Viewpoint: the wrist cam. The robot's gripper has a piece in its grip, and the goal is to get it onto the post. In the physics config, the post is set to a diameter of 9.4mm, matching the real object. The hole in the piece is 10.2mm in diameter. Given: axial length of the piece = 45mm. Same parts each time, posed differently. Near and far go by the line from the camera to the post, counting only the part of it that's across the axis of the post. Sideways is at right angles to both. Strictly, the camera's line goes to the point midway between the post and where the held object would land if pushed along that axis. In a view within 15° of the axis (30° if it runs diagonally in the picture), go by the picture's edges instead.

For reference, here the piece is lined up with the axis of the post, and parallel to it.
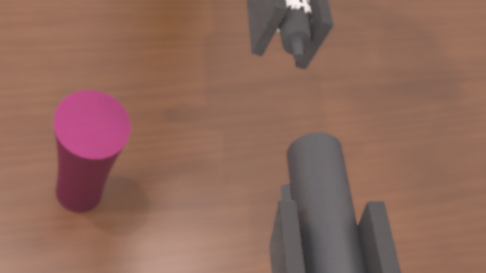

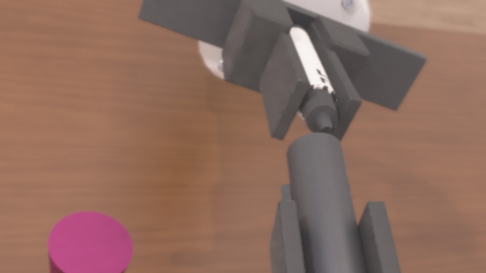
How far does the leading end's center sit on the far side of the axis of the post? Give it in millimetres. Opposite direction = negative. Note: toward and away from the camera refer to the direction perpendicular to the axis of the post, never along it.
2
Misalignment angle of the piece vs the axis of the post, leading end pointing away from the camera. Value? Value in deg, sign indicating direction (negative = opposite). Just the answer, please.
-17
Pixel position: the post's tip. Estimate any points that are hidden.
[326, 131]
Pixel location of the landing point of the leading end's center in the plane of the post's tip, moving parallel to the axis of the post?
[311, 144]

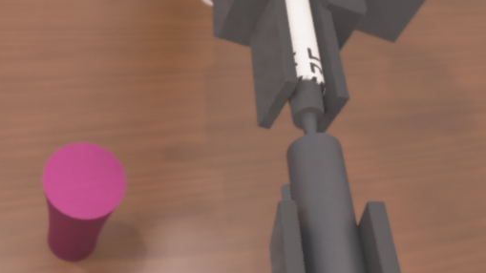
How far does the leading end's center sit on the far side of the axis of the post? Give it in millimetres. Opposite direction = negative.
0
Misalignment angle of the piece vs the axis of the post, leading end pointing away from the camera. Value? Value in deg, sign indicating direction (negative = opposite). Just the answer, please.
0
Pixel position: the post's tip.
[311, 137]
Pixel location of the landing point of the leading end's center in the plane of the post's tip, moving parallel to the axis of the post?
[311, 137]

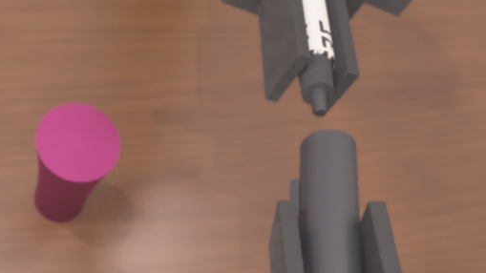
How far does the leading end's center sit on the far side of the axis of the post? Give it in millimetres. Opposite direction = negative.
2
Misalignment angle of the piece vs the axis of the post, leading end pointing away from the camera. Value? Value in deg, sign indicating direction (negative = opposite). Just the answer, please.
2
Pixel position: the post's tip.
[320, 113]
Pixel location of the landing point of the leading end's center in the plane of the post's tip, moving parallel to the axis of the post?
[323, 118]

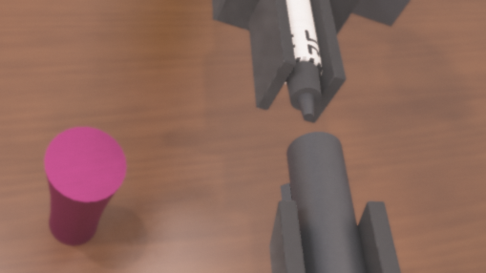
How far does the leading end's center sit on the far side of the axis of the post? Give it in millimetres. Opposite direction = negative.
0
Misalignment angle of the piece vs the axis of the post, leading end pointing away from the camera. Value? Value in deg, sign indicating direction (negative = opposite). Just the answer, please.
0
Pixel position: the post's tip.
[308, 117]
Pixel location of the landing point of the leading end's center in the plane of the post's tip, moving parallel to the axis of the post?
[308, 117]
